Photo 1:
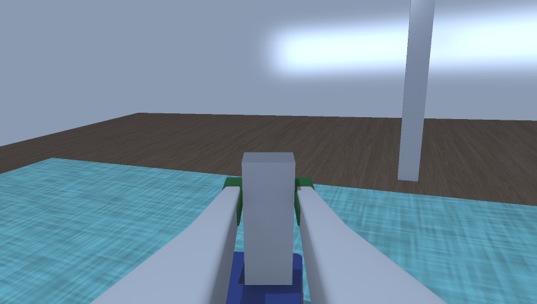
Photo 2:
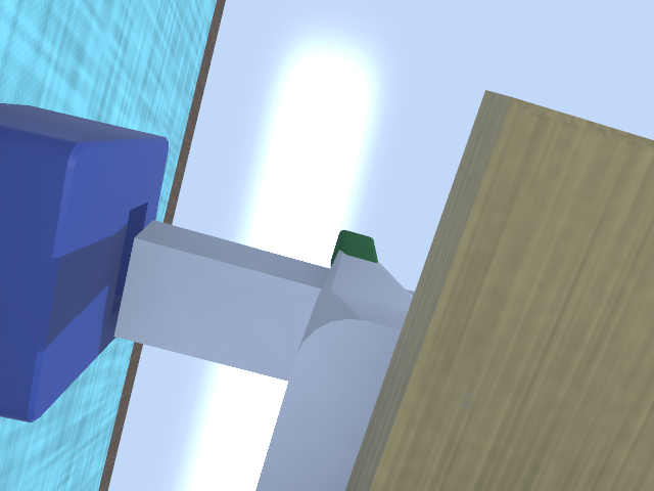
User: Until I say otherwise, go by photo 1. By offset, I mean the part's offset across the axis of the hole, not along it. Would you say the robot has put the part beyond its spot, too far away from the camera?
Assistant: No
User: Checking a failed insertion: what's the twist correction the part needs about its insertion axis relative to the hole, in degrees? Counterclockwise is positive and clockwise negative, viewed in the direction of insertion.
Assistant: -7°
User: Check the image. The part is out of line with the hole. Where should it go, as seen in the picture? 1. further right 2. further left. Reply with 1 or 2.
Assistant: 2
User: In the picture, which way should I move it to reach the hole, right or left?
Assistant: left
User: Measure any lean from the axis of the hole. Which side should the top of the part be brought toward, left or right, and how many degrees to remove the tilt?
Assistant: Left, 3°
